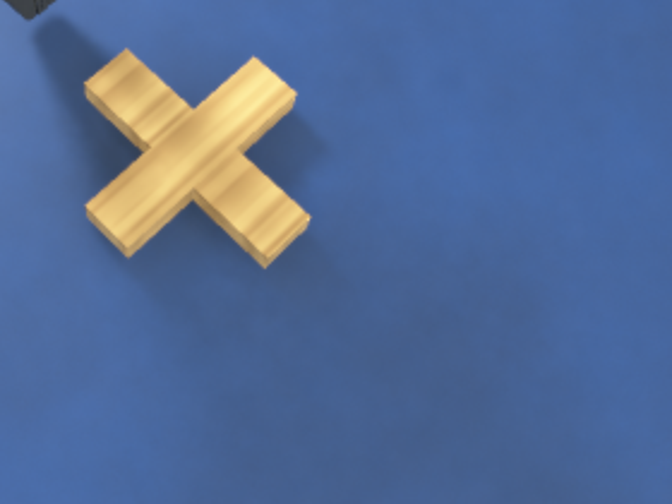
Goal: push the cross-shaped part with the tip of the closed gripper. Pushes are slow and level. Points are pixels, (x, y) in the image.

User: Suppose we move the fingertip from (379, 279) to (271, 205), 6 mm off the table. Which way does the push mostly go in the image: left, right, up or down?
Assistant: left

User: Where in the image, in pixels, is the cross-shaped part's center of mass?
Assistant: (193, 154)

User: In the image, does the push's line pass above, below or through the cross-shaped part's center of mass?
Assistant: Through it

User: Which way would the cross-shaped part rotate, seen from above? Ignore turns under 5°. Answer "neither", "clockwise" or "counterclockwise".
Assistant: neither
